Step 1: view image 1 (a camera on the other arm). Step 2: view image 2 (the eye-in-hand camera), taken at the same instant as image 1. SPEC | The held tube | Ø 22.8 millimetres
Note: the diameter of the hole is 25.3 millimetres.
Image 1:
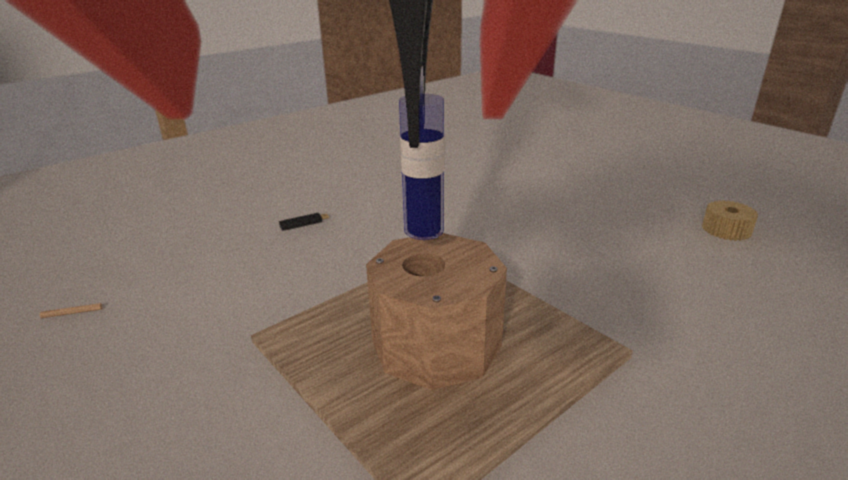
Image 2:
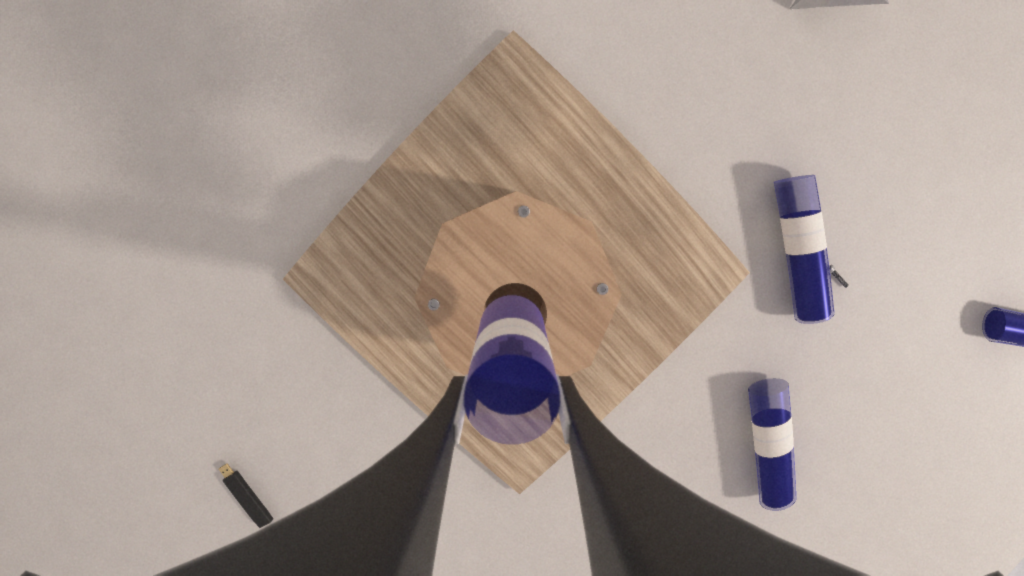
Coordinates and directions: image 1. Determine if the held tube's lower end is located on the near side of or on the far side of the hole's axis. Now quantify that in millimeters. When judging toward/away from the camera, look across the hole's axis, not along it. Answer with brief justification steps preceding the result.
Image 1: leading end at (424, 231), hole at (423, 264)
Image 2: leading end at (511, 325), hole at (515, 314)
Let g be the gap along the axis, d the offset away from image 1's camera, and s the offset to the right in image 1
s ≈ 0.6 mm
In image 1 it looks 18.9 mm out along the axis: 0.85 g + 0.53 d = 18.9
In image 2 it looks -1.2 mm across the axis (right is positive): -1.0 d - 0.08 s = -1.2
Solving: g = 21.5 mm, d = 1.2 mm
Final answer: far side, 1.2 mm

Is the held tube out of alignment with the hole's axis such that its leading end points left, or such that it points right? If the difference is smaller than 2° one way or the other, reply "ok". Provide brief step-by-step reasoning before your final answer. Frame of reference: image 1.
Leading end at (424, 231)
50 mm back along its center line: (422, 147)
If it were straight, that would be at (422, 147)
The difference has a component of 0.0 px right
At about 1.91 px/mm, that's 0.0 / 1.91 = 0.0 mm
Its back end leans asin(0.0 / 50) = 0° that way
Final answer: ok
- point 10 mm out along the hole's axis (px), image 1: (423, 249)
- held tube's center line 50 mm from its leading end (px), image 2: (511, 368)
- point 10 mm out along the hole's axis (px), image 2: (515, 320)
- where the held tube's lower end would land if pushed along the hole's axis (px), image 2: (511, 313)
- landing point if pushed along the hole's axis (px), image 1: (424, 263)
